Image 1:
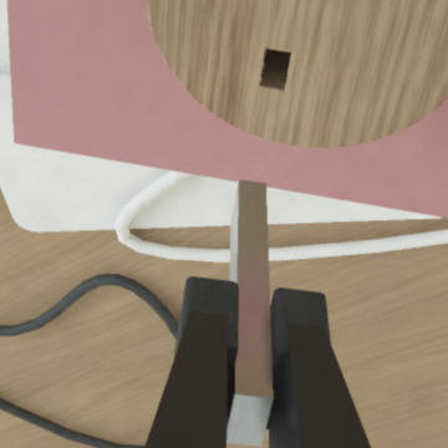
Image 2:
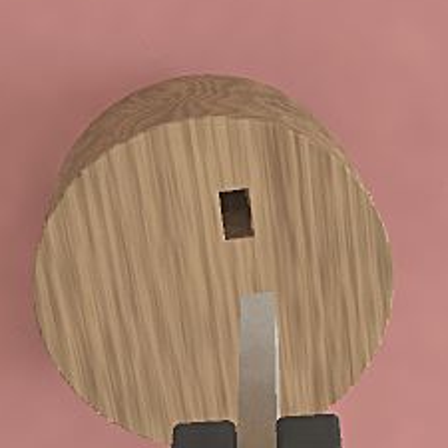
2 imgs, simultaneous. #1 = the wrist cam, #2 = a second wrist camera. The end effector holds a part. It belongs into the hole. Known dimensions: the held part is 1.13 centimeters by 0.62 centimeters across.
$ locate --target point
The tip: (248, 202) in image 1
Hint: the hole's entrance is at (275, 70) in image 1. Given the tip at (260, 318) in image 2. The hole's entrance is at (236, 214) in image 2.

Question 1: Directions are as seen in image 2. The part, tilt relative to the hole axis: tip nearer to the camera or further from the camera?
Nearer
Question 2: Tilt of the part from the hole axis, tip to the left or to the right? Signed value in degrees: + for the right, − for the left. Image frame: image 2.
6
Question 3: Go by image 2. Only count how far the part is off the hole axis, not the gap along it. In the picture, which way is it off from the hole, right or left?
right
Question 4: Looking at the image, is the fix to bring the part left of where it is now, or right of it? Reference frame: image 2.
The fix is to bring it left.
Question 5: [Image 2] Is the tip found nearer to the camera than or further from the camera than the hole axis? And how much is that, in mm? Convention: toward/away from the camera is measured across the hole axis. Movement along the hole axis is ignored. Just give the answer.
0.4 mm further
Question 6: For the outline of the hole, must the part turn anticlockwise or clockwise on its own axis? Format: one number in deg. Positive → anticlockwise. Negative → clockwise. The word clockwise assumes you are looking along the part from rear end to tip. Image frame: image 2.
2
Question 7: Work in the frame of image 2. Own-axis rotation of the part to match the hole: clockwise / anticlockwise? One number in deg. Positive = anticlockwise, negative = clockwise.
2
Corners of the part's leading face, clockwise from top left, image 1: (238, 179), (266, 183), (258, 224), (230, 221)
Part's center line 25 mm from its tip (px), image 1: (248, 271)
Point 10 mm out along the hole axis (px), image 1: (271, 90)
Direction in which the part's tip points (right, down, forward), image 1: [0.00, -0.54, 0.84]
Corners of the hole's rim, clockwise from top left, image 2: (218, 192), (248, 188), (254, 236), (225, 240)
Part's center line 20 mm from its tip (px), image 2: (260, 381)
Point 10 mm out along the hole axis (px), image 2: (239, 229)
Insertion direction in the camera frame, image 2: [-0.09, -0.42, 0.91]
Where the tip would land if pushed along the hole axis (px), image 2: (239, 215)
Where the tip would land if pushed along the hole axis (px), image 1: (272, 68)
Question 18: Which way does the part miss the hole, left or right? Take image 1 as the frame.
left
